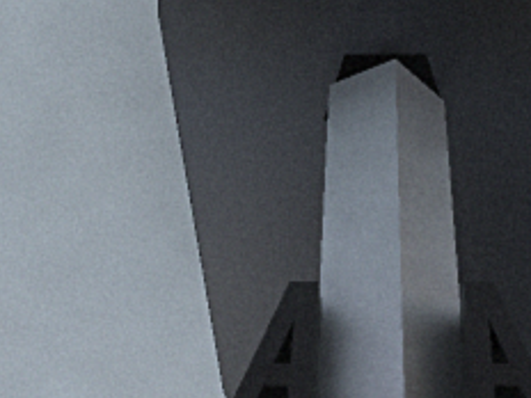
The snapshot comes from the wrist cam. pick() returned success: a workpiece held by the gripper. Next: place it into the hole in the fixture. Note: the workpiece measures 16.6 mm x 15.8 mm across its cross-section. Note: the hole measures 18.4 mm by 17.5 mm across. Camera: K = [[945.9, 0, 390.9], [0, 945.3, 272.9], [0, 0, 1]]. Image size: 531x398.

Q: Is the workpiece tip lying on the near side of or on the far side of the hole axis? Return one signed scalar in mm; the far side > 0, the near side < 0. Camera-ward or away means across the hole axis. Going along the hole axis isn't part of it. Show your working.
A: Tip at (383, 104), hole at (385, 101)
Gap along the axis ≈ 1.2 mm
Pushed straight in, it lands at (383, 99)
Its miss has a component of 1.9 px to the near side
Scale that way ≈ 5.99 px/mm
Offset = 1.9 / 5.99 = 0.3 mm
Answer: -0.3

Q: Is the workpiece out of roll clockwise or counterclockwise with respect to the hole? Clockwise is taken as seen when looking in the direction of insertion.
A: counterclockwise

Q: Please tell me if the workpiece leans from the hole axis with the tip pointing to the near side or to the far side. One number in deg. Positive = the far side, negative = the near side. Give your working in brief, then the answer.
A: If it were straight, the workpiece would be seen about 31° from end-on
It's seen about 39° from end-on
Its rear end leans 39 - 31 = 8° to the far side, so its tip points to the near side
Answer: -8
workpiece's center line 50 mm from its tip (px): (387, 394)
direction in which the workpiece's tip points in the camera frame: [-0.01, -0.76, 0.65]
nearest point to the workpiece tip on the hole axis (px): (385, 106)
